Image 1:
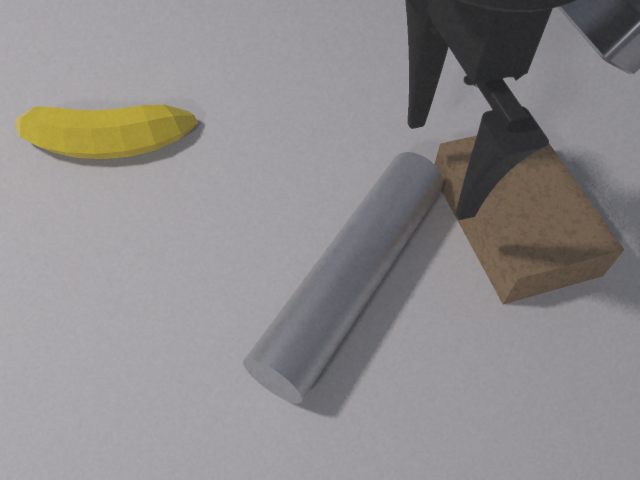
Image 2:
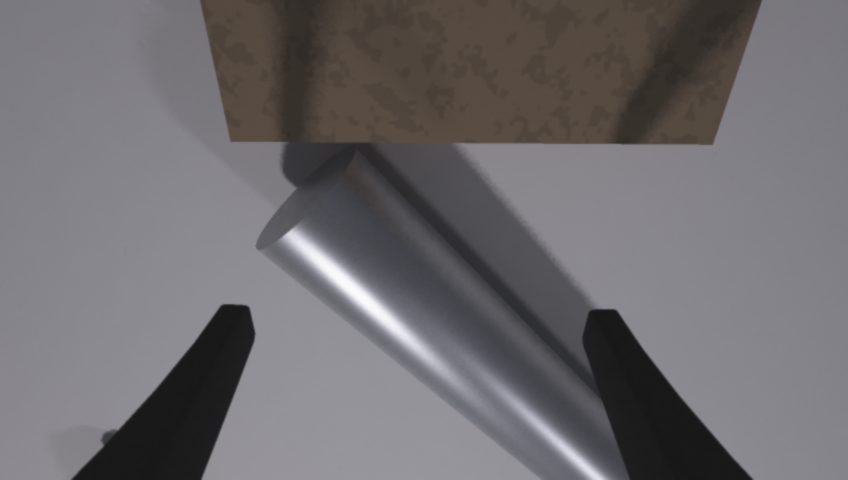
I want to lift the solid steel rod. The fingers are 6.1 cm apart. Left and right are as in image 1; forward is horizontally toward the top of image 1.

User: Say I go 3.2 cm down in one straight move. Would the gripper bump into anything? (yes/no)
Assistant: yes
